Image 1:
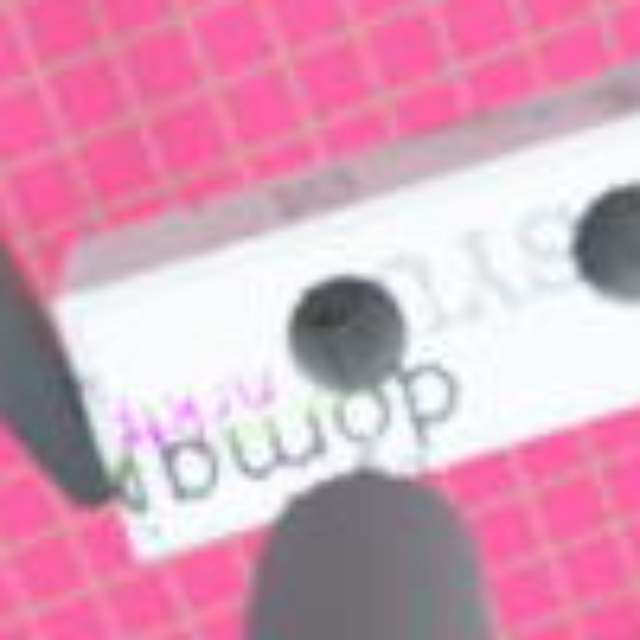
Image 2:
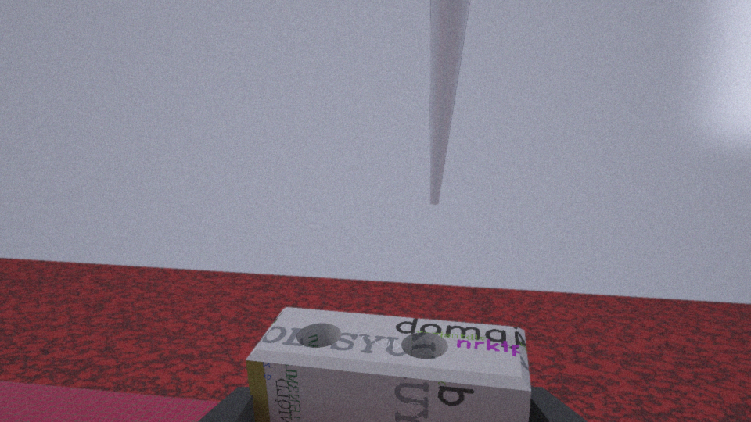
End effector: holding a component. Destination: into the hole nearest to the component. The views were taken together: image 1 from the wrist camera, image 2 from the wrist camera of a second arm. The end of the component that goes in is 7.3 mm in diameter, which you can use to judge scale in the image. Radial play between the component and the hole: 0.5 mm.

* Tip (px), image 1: (373, 449)
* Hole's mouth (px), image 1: (347, 336)
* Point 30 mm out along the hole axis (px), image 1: (375, 396)
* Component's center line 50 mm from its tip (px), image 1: (367, 616)
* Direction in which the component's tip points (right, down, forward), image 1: [0.06, -0.24, 0.97]
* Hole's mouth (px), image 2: (424, 345)
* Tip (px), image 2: (433, 203)
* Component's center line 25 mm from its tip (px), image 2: (446, 47)
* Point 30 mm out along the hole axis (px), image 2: (426, 182)
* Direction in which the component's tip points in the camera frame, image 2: [-0.04, 0.93, 0.35]
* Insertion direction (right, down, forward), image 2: [0.02, 0.95, 0.32]
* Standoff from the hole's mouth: 25 mm
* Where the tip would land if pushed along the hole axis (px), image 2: (432, 334)
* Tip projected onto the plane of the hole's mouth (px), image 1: (349, 392)

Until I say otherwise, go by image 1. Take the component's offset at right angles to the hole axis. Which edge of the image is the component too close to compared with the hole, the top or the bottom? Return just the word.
bottom

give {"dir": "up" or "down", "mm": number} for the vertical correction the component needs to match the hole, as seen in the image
{"dir": "up", "mm": 4}

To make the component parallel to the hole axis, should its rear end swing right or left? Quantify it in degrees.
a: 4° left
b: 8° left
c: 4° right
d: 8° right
c

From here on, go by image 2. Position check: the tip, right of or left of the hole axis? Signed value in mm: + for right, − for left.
1

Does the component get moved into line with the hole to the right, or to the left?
left
